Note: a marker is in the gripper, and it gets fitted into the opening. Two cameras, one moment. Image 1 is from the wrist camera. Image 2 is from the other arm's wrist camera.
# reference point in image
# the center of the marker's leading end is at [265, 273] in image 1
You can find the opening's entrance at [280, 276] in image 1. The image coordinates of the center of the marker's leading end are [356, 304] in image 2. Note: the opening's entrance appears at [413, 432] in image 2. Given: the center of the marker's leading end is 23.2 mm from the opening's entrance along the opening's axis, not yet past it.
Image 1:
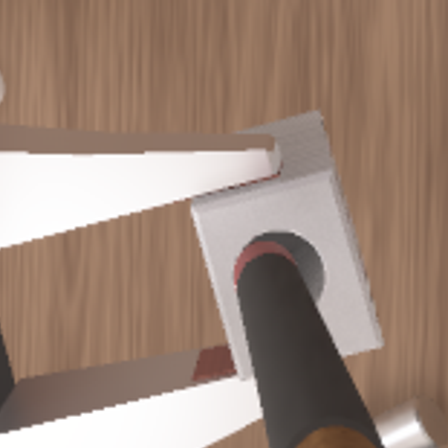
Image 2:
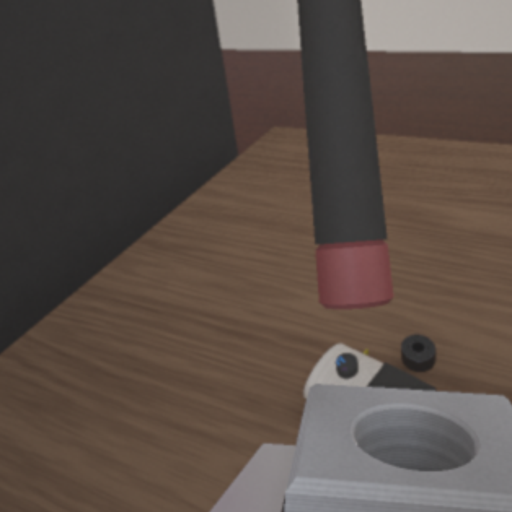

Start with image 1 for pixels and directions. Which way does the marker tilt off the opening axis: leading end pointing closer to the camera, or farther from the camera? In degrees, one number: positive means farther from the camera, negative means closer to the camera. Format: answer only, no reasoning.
9
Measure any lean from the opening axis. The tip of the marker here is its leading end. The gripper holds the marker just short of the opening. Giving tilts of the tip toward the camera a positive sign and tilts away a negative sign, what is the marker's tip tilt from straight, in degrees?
-9°
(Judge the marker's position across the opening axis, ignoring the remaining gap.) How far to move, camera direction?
10 mm away from the camera.
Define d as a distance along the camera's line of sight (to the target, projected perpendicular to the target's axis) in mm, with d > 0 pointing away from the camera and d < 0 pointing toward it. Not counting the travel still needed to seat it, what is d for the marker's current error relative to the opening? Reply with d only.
-10
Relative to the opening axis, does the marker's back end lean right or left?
right
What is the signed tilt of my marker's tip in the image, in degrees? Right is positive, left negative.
-6°
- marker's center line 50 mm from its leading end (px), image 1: [293, 355]
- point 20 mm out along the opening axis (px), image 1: [281, 315]
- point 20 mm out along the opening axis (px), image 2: [414, 323]
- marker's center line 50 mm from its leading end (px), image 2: [334, 64]
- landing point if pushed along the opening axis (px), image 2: [354, 430]
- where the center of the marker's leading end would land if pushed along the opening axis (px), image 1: [265, 234]
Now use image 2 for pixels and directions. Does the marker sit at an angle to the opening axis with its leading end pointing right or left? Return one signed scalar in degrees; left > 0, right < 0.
-7
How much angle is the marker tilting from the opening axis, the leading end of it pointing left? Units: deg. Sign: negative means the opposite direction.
-7
